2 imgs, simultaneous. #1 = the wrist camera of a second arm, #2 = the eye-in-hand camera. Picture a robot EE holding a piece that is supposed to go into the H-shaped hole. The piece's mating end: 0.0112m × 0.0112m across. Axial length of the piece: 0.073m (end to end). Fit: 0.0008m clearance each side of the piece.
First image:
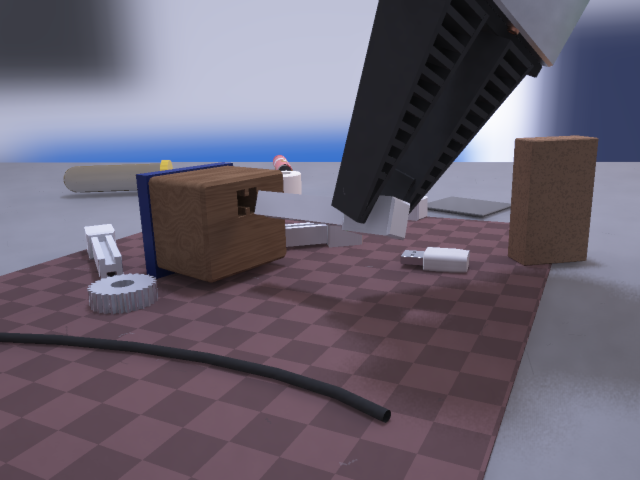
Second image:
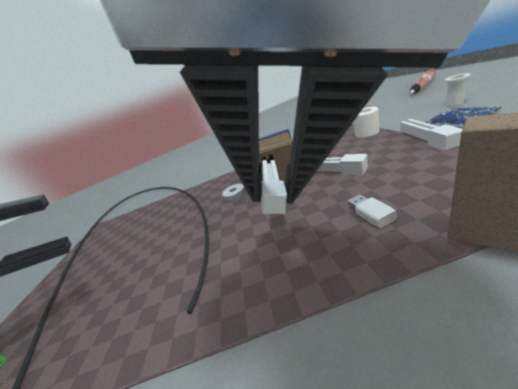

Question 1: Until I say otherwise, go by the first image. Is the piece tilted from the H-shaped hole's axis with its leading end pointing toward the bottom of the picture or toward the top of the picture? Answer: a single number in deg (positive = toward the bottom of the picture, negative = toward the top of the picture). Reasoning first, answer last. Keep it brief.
Leading end at (263, 204)
50 mm back along its center line: (352, 213)
If it were straight, that would be at (347, 216)
The difference has a component of 2.9 px toward the top of the picture
At about 2.36 px/mm, that's 2.9 / 2.36 = 1.2 mm
Its rear end leans asin(1.2 / 50) = 1° that way, so its leading end points toward the bottom of the picture
Answer: 1
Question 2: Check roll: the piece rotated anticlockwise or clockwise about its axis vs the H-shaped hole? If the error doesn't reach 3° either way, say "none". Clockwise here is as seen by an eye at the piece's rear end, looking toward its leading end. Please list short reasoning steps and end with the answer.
Across its leading end, its midline runs from (261, 215) to (265, 192)
Matched to the H-shaped hole, that would run from (264, 215) to (263, 192)
So it's rolled about 20° clockwise
Answer: clockwise
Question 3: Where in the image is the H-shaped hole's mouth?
(247, 202)
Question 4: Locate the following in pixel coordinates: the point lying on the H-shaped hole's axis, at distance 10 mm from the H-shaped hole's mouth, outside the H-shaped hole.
(261, 204)
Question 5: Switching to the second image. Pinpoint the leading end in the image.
(268, 165)
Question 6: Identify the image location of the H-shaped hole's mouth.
(268, 161)
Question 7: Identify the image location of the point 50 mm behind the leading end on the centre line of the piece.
(271, 189)
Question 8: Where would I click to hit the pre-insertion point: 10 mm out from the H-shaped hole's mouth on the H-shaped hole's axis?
(268, 165)
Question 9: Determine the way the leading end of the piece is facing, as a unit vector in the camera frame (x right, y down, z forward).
[-0.01, -0.48, 0.88]
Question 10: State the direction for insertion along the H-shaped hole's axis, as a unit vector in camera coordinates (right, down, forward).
[0.05, -0.50, 0.86]
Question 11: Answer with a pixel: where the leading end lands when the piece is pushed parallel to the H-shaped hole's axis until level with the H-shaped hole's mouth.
(268, 161)
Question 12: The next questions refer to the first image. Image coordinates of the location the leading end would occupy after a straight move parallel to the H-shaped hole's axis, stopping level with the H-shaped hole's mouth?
(247, 201)
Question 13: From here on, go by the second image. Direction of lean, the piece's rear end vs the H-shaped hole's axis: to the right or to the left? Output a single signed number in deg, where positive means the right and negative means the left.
3
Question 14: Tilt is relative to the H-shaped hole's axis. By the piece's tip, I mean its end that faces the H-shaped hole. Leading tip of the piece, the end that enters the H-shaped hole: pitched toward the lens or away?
Away
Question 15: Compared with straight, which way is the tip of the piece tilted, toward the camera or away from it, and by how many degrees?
Away from the camera, 2°
